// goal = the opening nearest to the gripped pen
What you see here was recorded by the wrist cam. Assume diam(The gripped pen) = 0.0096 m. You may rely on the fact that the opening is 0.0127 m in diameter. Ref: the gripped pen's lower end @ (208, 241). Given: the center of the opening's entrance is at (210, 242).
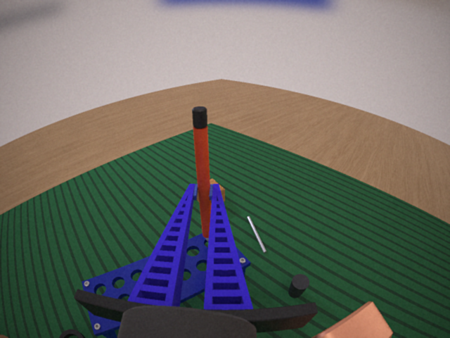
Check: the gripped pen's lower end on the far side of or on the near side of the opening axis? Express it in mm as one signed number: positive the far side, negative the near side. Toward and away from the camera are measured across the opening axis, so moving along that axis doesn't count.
0.3
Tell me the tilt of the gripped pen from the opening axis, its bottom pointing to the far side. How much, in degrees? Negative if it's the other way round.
1
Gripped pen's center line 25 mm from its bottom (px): (206, 224)
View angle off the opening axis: 39°
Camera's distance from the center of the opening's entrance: 21.5 cm
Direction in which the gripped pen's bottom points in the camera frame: [0.00, 0.84, 0.54]
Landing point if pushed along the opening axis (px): (208, 242)
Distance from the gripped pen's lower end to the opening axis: 1.8 mm
